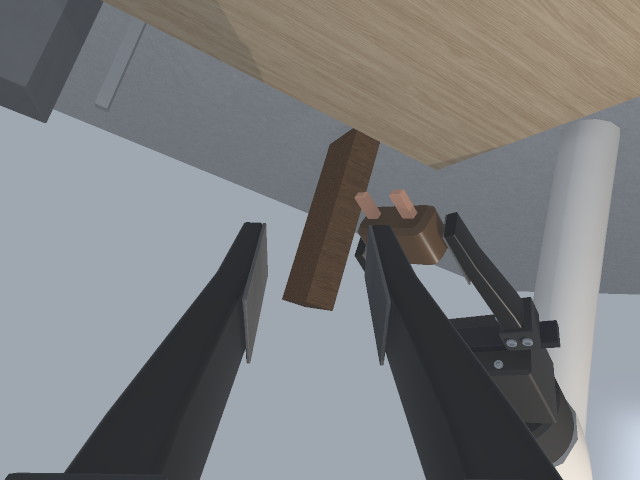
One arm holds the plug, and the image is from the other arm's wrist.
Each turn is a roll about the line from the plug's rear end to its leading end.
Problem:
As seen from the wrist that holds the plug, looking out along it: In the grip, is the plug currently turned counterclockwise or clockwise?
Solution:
counterclockwise
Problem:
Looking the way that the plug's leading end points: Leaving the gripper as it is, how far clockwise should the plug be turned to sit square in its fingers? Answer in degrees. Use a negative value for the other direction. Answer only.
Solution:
+19
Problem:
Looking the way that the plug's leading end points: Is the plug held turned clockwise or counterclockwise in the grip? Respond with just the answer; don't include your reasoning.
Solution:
counterclockwise
